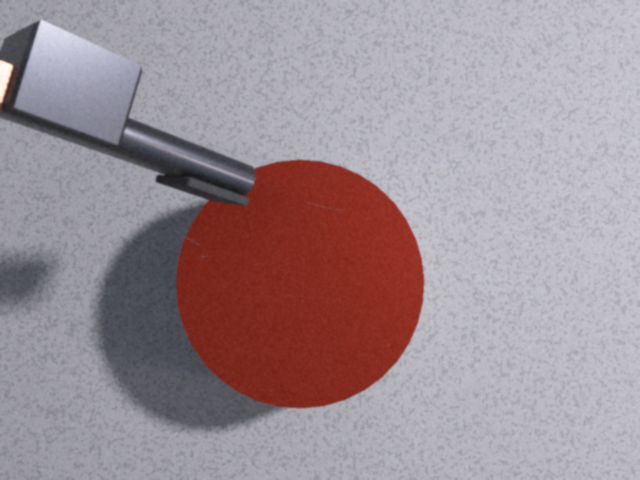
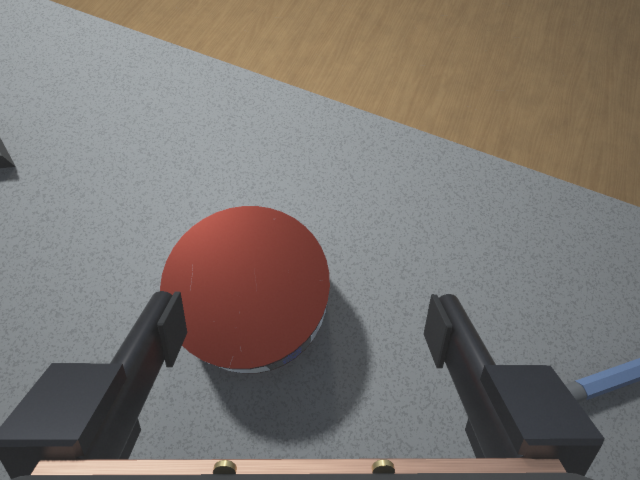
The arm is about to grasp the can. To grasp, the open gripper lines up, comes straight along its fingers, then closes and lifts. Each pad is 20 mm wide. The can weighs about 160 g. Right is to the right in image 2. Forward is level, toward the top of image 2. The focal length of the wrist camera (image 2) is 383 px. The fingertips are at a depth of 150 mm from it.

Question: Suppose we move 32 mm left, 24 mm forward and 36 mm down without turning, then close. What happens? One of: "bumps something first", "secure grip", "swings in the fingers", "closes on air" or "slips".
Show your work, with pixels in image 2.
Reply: Open fingertips: [147, 279] and [338, 281]
Their height above the table: 36 mm
Way in: clear.
The fingers overlap it by 10 mm from their tips.
Width at the pads: 83 mm
Once gripped, the pads press on it head-on.
Weight: about 160 g
Center of mass: [250, 289]
The pads can hold that.
Answer: secure grip
